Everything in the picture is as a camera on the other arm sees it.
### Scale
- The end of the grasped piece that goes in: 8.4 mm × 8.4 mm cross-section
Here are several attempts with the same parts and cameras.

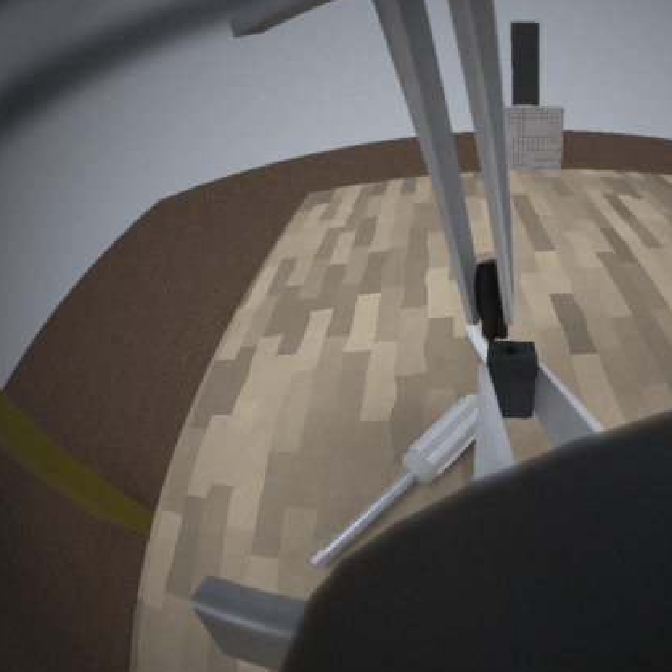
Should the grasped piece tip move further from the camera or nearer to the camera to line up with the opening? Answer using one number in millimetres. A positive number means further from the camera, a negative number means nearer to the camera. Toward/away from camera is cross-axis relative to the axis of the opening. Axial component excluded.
2.5
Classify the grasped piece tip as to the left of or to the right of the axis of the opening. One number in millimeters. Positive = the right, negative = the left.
-5.9
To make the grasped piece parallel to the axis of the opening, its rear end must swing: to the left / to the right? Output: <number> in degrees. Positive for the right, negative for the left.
5
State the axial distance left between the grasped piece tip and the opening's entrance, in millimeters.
5.6 mm

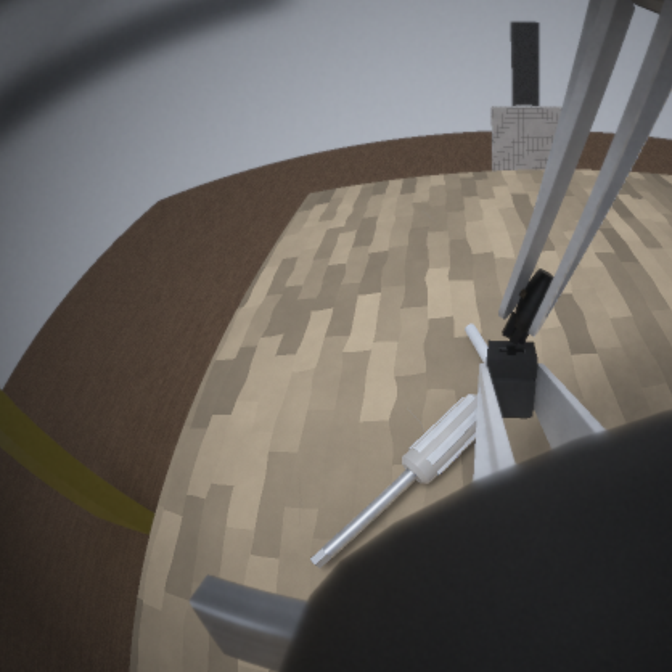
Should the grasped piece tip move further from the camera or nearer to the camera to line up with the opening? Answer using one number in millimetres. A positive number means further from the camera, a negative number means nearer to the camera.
-0.1
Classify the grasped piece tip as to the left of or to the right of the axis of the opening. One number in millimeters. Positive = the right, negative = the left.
0.0
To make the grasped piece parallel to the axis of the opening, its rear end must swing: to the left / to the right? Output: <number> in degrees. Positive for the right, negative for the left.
-24
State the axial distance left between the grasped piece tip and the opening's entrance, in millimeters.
4.1 mm

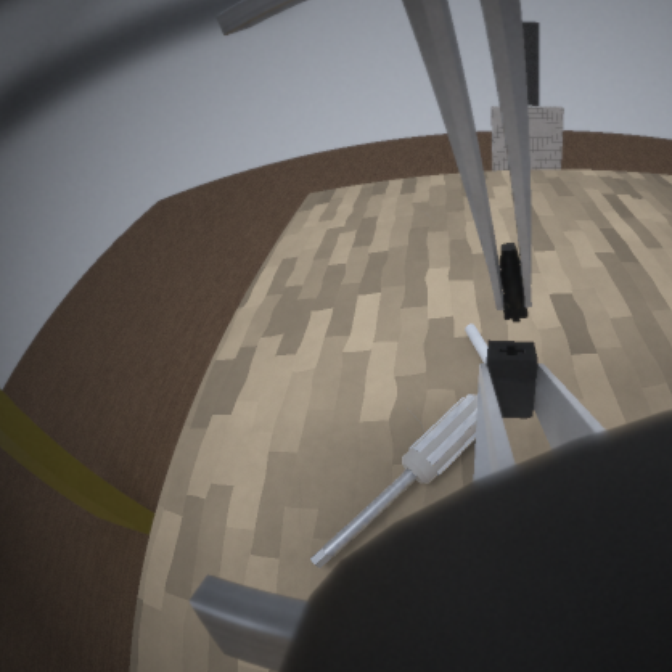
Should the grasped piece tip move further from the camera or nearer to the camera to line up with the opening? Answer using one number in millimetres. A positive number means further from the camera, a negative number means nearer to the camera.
-4.9
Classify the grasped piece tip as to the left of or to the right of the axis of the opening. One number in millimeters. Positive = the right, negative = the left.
1.0
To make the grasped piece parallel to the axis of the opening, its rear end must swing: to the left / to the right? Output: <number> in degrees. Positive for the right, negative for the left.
8
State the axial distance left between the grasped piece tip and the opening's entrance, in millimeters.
10.5 mm

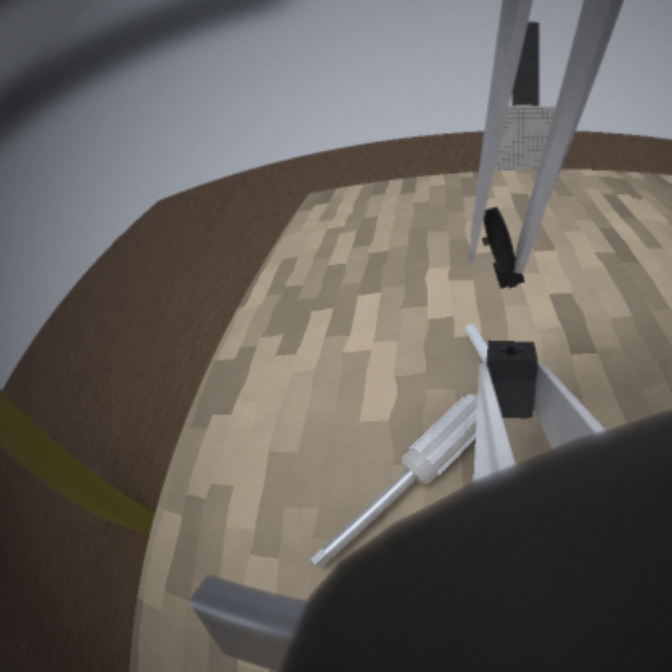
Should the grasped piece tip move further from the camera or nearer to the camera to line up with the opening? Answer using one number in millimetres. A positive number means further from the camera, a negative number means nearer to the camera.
1.7
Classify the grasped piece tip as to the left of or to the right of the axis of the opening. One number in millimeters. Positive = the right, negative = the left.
-0.7
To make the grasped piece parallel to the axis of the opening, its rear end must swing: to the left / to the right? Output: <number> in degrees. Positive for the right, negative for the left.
17
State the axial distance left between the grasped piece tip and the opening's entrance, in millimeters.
23.6 mm
